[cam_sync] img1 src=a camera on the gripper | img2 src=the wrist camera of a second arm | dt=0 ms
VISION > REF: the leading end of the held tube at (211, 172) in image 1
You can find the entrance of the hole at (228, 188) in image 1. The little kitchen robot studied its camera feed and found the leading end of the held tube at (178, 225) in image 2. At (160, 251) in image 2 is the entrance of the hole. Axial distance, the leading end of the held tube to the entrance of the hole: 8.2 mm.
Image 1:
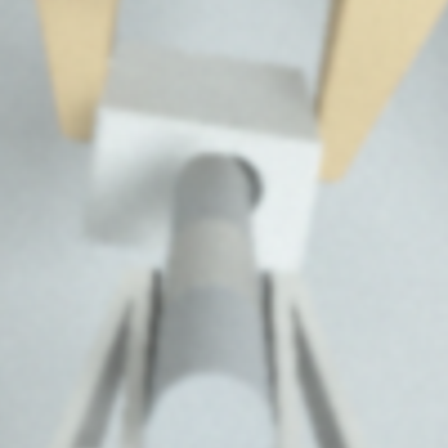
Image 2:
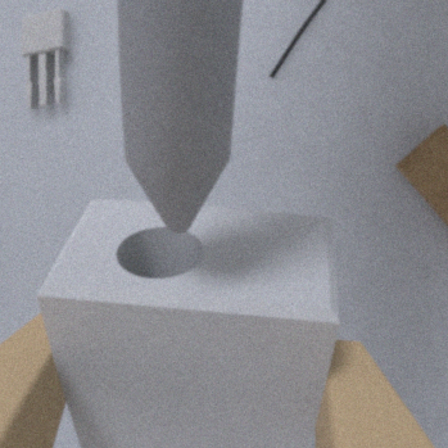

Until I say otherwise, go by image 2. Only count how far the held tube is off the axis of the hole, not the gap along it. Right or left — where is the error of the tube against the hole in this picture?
Right

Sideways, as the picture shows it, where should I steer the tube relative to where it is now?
Further left

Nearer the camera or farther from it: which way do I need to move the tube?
Farther from it.

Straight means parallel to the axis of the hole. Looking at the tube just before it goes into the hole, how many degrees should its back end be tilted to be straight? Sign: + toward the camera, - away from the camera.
-7°

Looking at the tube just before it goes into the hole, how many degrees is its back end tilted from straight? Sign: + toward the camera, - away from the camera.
+7°

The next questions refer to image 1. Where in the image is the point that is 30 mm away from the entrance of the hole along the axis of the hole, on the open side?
(230, 260)

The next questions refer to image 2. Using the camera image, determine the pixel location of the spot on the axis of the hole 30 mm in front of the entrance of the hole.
(157, 41)

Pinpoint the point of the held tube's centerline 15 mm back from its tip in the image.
(177, 119)

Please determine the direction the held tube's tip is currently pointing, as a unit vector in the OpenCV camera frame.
[-0.12, 0.65, 0.75]

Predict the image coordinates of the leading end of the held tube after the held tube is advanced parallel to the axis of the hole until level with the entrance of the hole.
(179, 277)

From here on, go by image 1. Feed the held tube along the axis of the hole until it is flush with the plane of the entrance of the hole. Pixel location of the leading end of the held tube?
(212, 155)
